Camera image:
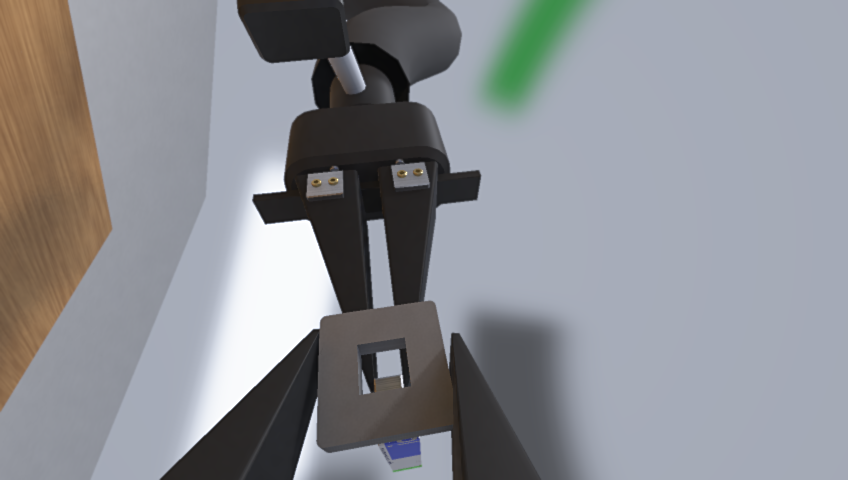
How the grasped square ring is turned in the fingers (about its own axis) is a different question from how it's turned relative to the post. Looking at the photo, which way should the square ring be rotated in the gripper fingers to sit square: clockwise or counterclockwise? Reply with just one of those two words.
clockwise
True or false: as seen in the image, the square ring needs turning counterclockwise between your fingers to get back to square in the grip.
False
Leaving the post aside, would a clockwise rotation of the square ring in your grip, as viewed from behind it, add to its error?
No
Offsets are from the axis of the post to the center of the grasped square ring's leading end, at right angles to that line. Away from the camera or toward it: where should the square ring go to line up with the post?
Toward it
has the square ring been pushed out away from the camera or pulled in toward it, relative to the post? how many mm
pushed out away from the camera, 1.6 mm
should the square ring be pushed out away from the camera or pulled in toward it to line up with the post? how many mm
pulled in toward the camera, 1.6 mm
